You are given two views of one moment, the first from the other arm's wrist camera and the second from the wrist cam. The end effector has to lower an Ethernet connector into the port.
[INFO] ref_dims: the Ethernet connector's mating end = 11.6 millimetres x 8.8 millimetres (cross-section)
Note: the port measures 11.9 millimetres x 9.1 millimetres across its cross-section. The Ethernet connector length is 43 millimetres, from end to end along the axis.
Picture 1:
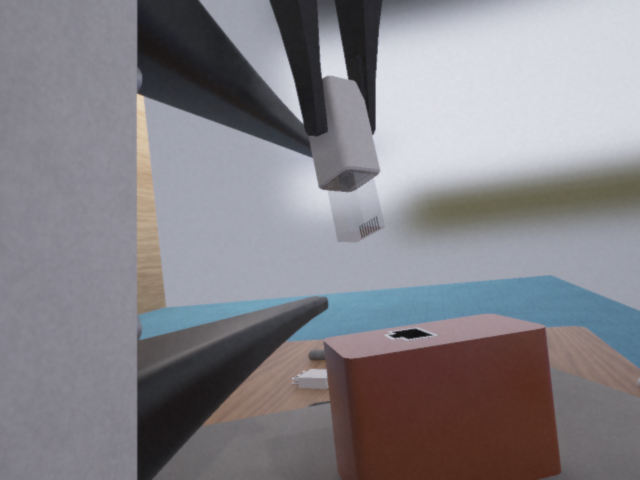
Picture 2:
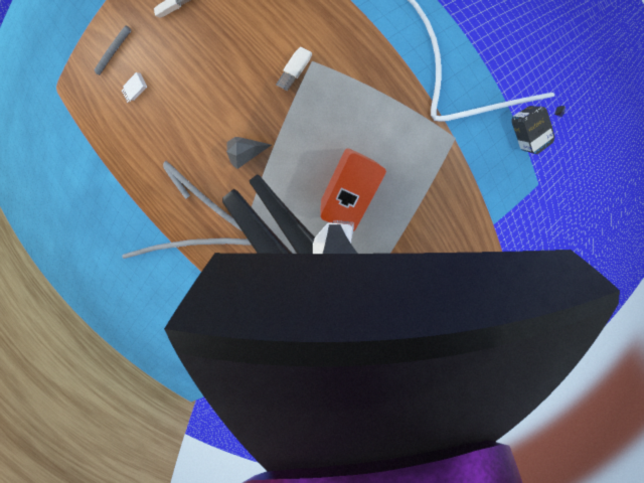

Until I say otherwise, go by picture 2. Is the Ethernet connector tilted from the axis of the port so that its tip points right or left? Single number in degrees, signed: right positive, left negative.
13

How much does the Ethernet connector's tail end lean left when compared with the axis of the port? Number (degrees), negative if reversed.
13
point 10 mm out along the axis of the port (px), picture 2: [349, 202]

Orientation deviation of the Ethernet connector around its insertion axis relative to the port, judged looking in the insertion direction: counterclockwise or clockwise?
counterclockwise

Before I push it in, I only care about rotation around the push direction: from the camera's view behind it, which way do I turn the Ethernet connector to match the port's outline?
Clockwise

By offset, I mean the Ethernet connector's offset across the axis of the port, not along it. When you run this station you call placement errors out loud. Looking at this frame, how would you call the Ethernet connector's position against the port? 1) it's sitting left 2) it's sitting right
1
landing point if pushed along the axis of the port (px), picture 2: [340, 211]
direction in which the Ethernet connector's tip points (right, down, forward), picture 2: [0.26, -0.34, 0.90]
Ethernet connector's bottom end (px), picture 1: [361, 235]
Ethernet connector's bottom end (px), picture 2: [343, 226]
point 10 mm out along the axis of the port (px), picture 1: [407, 295]

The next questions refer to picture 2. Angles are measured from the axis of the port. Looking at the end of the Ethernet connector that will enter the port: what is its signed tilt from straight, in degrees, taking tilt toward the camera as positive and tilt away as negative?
-10°

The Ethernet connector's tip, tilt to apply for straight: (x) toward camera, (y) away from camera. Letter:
x

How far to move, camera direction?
8.1 mm toward the camera.

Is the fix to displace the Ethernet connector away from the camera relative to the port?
No
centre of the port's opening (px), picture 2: [347, 197]
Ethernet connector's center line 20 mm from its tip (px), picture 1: [346, 164]
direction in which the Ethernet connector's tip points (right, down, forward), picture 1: [0.18, 0.95, -0.27]
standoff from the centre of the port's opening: 26.7 mm
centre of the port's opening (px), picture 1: [411, 333]
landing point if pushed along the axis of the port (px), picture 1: [372, 339]
